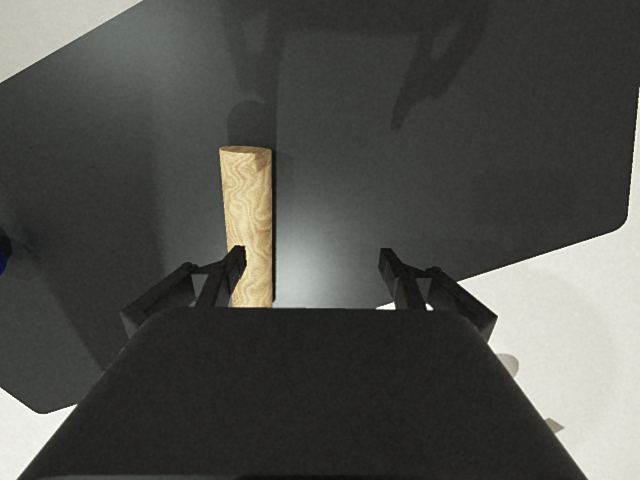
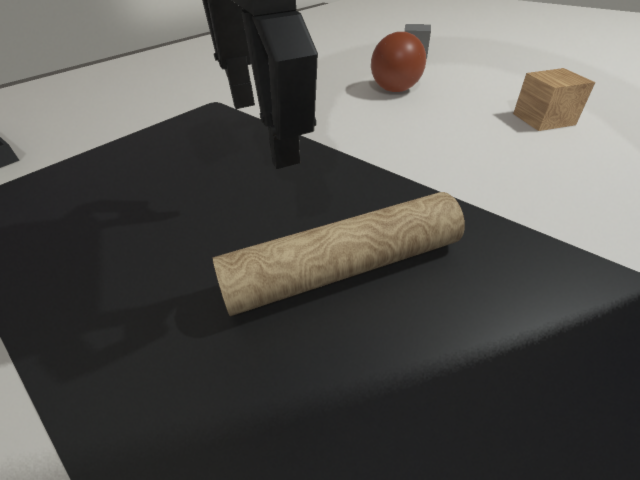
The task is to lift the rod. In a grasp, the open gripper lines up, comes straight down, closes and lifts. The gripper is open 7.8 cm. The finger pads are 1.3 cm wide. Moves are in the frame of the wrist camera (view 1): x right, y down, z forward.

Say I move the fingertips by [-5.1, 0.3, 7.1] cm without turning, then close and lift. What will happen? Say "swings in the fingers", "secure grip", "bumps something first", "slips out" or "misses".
secure grip

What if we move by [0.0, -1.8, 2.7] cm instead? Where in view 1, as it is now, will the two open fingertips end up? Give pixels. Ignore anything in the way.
[257, 226] and [370, 228]

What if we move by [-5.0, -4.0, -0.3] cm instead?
[157, 186] and [294, 189]

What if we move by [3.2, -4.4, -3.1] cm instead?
[295, 166] and [460, 170]

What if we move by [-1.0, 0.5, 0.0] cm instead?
[229, 264] and [362, 266]
